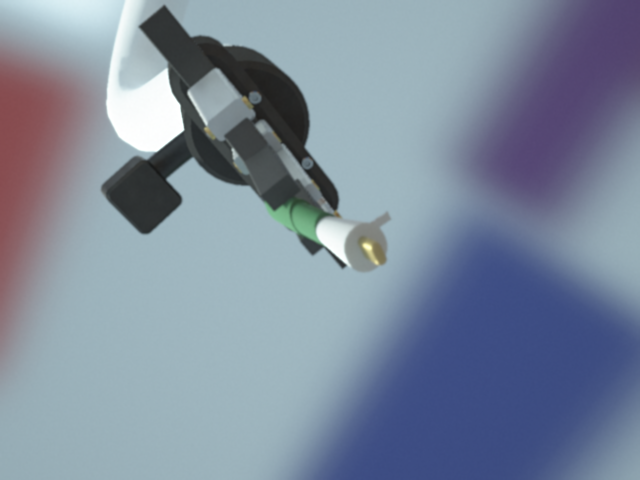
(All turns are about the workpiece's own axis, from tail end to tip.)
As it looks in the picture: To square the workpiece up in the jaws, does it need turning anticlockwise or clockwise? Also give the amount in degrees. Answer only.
Anticlockwise, 11°
